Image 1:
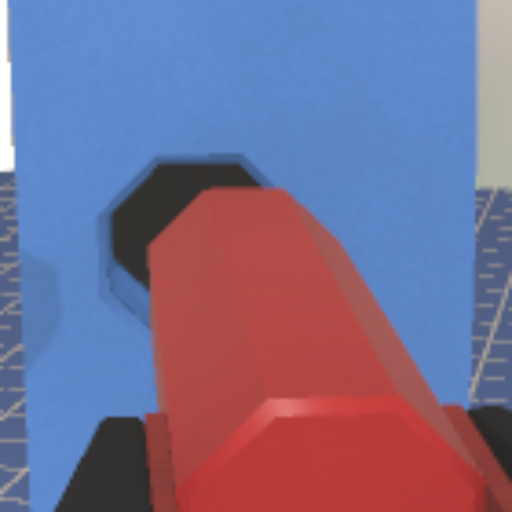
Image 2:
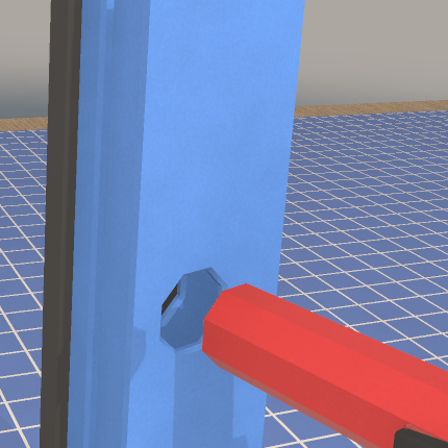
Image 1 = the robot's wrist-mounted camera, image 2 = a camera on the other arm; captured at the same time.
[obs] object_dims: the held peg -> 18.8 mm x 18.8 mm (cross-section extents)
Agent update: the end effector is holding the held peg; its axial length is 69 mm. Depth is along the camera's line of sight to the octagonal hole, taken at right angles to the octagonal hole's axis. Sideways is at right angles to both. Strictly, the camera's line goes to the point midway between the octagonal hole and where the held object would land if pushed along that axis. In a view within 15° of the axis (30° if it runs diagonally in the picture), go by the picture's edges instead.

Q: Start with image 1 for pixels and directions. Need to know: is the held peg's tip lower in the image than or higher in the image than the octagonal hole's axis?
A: Lower

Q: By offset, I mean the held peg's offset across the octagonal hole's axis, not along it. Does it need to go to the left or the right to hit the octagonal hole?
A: left

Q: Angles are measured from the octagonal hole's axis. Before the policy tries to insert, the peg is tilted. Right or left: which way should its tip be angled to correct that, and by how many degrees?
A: Right, 2 degrees

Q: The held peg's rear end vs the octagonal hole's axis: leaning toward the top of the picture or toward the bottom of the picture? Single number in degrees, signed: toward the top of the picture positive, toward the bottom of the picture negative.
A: 1
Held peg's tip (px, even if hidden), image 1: (244, 280)
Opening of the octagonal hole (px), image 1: (200, 255)
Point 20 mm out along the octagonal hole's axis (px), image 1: (205, 305)
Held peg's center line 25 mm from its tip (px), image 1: (267, 349)
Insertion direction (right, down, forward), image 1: [0.06, -0.30, 0.95]
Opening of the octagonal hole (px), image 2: (194, 312)
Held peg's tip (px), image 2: (229, 323)
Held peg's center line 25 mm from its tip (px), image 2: (315, 365)
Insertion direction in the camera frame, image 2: [-0.60, -0.23, 0.76]
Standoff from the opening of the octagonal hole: 7 mm
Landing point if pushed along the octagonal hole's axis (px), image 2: (207, 311)
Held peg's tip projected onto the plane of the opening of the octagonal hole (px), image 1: (240, 262)

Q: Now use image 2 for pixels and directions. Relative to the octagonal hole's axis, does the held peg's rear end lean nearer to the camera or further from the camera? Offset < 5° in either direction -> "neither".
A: neither
